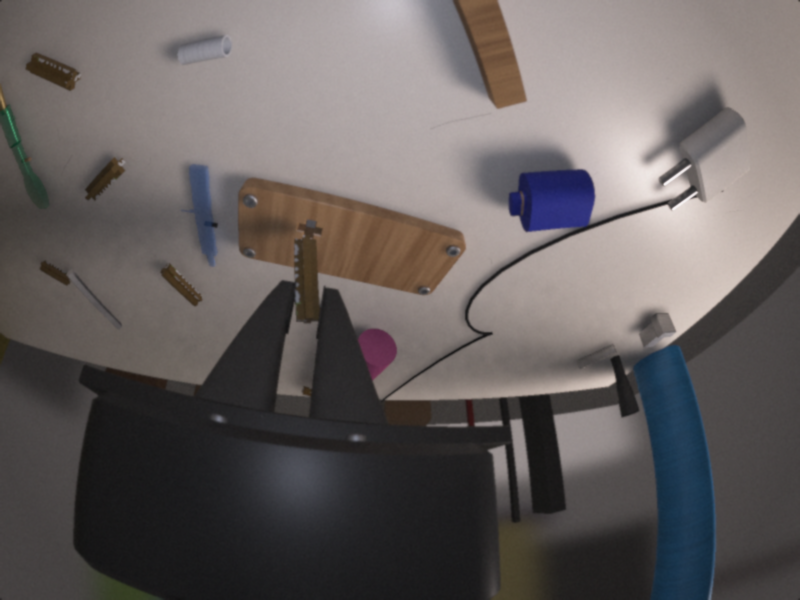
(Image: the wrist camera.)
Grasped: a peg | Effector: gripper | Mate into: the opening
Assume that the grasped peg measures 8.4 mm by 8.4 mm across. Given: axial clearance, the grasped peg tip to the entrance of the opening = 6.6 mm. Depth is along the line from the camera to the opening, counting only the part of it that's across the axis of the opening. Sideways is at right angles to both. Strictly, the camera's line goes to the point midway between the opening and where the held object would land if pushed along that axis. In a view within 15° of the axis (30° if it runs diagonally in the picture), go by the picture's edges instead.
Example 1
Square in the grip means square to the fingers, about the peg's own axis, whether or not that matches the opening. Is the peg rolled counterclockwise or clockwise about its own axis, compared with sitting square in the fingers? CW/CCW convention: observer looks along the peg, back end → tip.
Clockwise
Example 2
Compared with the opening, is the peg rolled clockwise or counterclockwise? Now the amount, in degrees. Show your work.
Across its tip, its midline runs from (294, 240) to (315, 240)
Matched to the opening, that would run from (294, 240) to (315, 240)
So it's rolled about 0°
So: 0°
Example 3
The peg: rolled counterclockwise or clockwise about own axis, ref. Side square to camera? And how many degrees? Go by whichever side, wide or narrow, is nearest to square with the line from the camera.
Clockwise, 7°
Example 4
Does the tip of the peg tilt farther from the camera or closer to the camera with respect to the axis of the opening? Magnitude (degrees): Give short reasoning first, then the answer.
If it were straight, the peg would be seen about 46° from end-on
It's seen about 62° from end-on
Its back end leans 62 - 46 = 16° farther from the camera, so its tip points closer to the camera
So: Closer, 16°
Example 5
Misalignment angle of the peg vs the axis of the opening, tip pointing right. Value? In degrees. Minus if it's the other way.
-14
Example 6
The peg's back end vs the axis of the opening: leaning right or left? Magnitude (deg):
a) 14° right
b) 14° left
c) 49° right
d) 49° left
a
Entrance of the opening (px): (309, 229)
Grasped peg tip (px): (305, 240)
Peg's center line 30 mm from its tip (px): (308, 318)
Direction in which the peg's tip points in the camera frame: [-0.13, -0.96, 0.26]
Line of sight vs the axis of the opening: 44°
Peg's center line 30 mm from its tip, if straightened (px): (289, 307)
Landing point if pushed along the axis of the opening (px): (308, 228)
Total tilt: 21°
